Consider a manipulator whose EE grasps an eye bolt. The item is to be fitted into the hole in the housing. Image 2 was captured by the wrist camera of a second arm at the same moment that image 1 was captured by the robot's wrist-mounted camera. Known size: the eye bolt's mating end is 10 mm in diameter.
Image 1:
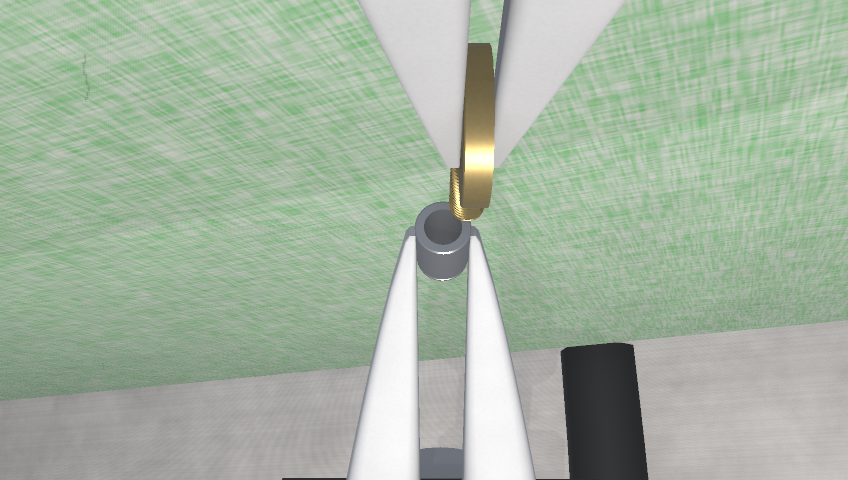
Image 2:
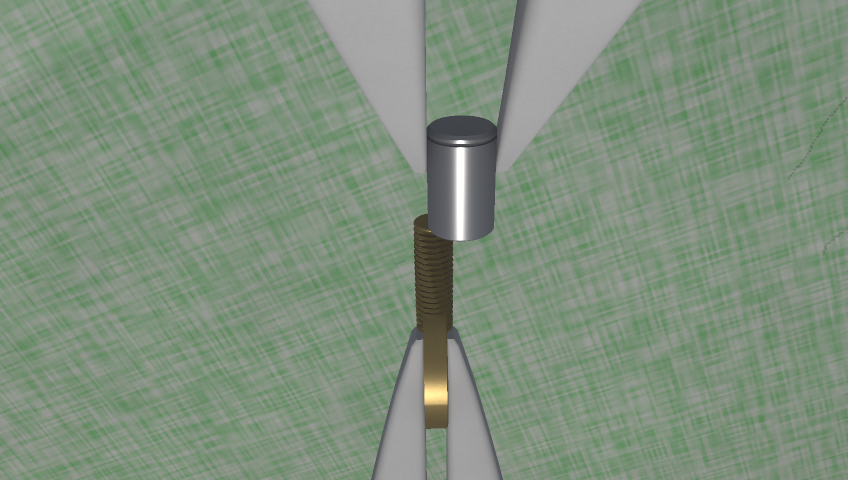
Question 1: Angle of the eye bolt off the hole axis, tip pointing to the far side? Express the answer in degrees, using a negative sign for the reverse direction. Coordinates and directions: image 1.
0
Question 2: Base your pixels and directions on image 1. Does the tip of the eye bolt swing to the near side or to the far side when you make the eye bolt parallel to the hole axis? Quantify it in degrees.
0°
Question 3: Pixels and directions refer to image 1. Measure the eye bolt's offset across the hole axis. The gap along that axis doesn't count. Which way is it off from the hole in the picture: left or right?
Right
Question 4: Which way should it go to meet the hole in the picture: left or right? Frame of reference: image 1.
Left
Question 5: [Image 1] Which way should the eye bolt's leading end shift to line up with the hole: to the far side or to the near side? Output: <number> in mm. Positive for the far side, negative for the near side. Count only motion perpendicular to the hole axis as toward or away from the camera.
-6.2
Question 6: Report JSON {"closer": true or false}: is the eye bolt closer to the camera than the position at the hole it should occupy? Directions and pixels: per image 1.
{"closer": false}
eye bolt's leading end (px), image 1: (466, 205)
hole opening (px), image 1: (443, 226)
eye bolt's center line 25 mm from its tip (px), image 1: (470, 164)
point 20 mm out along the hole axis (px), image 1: (443, 196)
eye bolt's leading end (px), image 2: (433, 221)
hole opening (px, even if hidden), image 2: (461, 226)
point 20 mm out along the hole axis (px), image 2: (460, 298)
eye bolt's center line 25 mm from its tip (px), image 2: (434, 306)
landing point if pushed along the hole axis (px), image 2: (433, 216)
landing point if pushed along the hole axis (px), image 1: (466, 207)
